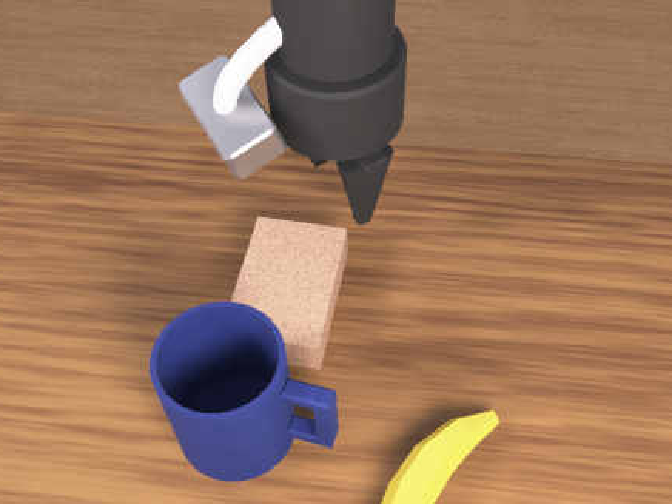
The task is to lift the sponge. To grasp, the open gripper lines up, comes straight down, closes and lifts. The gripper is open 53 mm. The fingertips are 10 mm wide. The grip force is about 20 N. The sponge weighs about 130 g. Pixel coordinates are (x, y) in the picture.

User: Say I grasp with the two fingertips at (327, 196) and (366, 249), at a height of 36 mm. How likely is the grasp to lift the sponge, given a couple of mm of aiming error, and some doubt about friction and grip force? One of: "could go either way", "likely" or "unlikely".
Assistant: unlikely
